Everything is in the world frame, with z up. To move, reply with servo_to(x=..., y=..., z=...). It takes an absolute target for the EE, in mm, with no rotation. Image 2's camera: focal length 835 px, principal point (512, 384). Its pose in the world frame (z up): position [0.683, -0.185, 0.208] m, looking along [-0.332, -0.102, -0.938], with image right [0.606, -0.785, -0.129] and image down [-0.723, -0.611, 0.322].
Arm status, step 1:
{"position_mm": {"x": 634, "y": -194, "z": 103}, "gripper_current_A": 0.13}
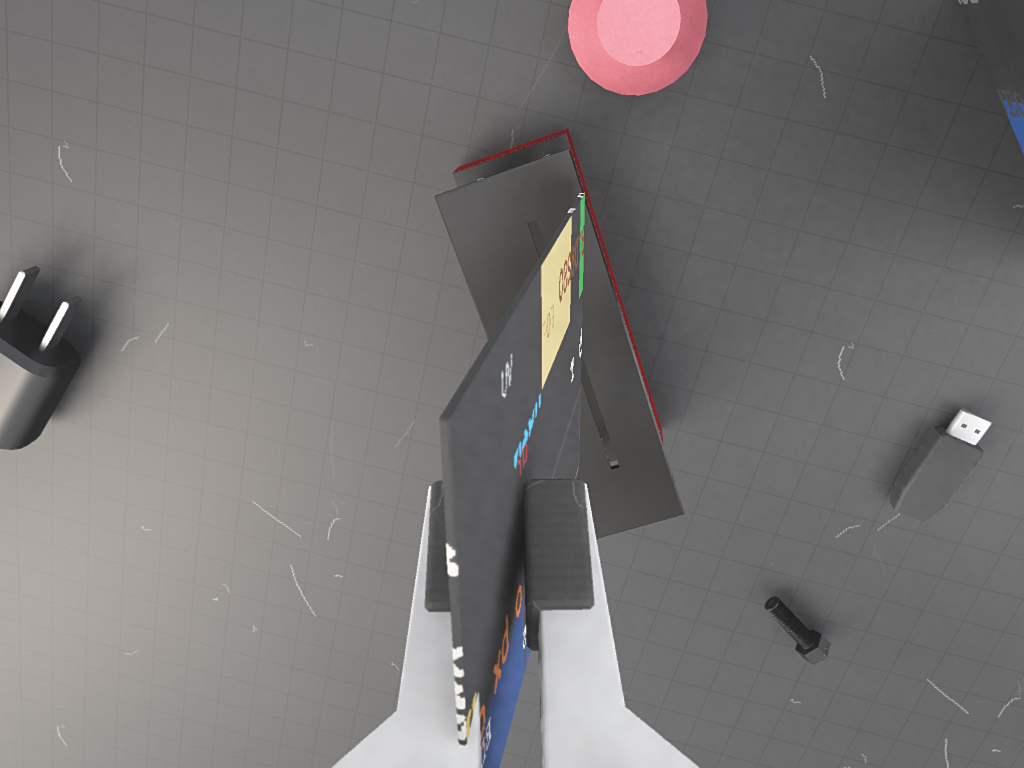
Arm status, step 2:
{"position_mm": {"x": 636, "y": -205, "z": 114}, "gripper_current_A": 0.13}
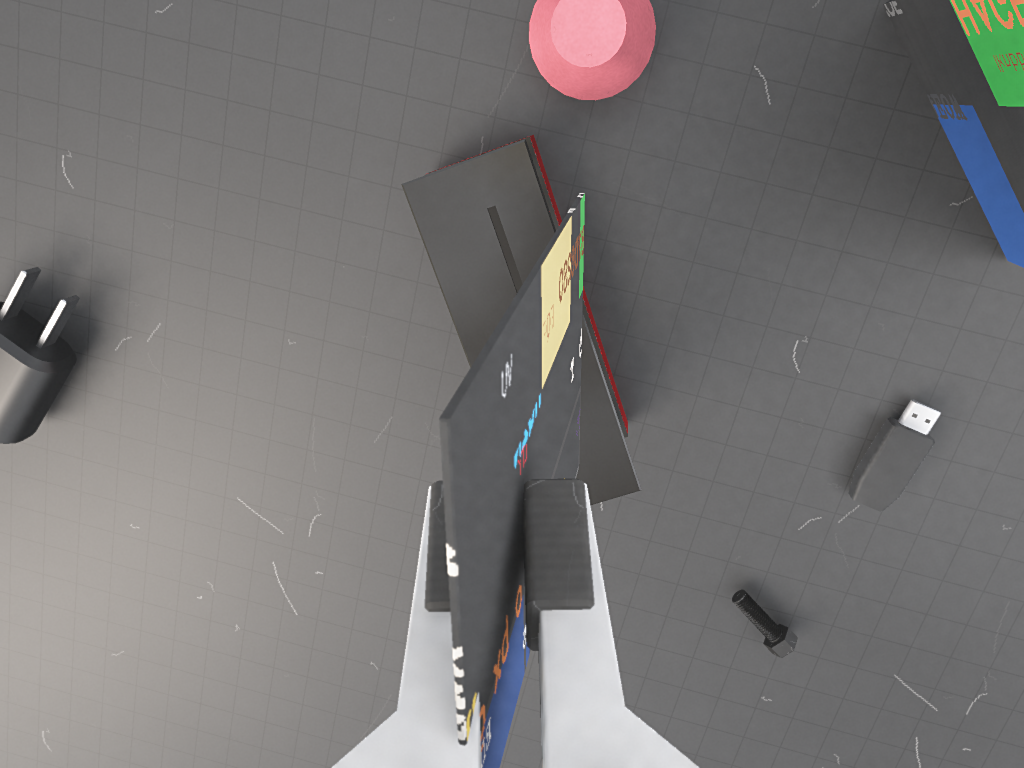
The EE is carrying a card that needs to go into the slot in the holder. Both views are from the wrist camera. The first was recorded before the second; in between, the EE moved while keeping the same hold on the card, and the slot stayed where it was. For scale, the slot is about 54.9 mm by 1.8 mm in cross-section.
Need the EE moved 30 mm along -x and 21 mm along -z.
servo_to(x=606, y=-205, z=93)

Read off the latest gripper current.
0.13 A

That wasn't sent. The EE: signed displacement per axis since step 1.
{"x": 2, "y": -11, "z": 11}
